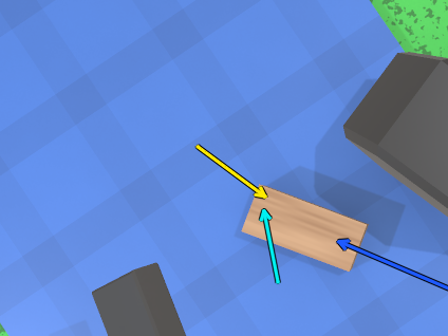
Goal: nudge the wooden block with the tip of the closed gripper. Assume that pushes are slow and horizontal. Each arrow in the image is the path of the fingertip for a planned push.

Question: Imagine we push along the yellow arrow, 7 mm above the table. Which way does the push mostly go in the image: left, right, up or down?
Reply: right

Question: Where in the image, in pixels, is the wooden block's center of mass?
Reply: (306, 227)

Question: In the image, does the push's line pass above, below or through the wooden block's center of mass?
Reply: Through it

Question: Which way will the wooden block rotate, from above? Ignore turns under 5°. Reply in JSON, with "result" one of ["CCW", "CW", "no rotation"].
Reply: {"result": "no rotation"}
